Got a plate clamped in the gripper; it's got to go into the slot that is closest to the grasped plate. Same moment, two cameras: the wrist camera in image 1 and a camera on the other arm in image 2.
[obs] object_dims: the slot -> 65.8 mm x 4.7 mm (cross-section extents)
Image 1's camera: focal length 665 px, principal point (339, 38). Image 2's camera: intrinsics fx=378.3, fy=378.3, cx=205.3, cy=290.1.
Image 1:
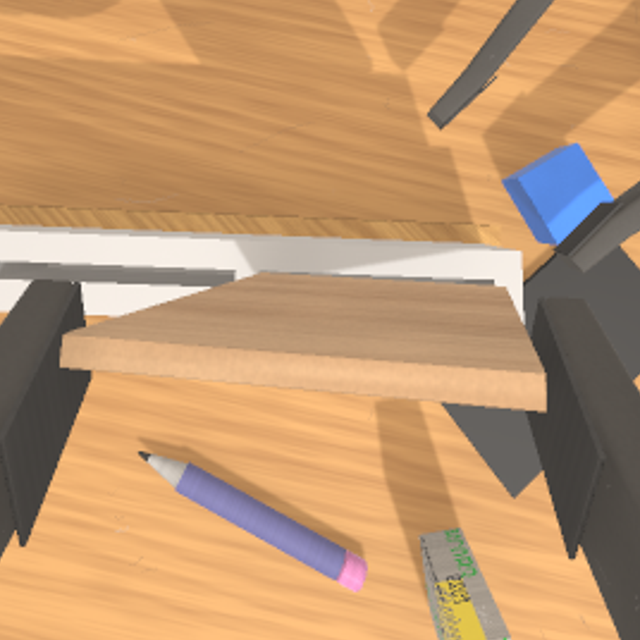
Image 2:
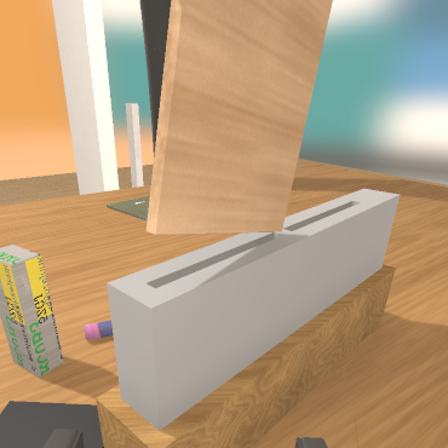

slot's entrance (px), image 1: (376, 284)
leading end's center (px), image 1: (379, 287)
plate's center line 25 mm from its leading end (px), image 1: (365, 299)
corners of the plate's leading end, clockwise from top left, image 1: (262, 272), (506, 286), (506, 303), (261, 288)
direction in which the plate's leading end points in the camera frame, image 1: [0.19, 0.24, 0.95]
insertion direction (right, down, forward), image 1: [-0.03, 0.25, 0.97]
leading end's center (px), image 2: (225, 231)
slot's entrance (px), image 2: (224, 255)
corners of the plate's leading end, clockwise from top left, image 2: (146, 231), (273, 229), (281, 232), (155, 235)
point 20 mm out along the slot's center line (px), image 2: (226, 198)
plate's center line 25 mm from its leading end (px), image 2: (239, 154)
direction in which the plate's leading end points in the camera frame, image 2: [-0.16, 0.94, 0.31]
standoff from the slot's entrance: 9 mm
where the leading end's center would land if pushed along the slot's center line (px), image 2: (224, 255)
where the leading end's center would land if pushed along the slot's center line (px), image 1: (376, 284)

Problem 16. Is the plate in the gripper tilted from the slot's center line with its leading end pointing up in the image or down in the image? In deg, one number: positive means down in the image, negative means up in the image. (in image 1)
0

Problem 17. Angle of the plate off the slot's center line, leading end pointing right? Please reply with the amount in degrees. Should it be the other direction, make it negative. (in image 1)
13

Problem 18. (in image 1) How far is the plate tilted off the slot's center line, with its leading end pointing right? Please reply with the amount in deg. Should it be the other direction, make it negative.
13
